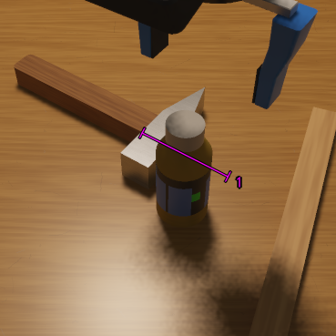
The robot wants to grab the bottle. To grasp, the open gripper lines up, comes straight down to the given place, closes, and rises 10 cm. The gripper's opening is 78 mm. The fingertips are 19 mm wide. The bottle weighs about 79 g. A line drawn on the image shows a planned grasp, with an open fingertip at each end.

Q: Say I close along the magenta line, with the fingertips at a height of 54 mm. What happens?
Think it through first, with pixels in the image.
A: Open fingertips: (142, 132) and (227, 176)
Way in: clear.
The fingers overlap it by 40 mm from their tips.
Width at the pads: 41 mm
Once gripped, the pads press on it head-on.
Weight: about 79 g
Center of mass: (183, 173), 7 mm horizontally from the middle of where it's gripped
The pads can hold that.
Answer: It's held firmly, and lifts cleanly.
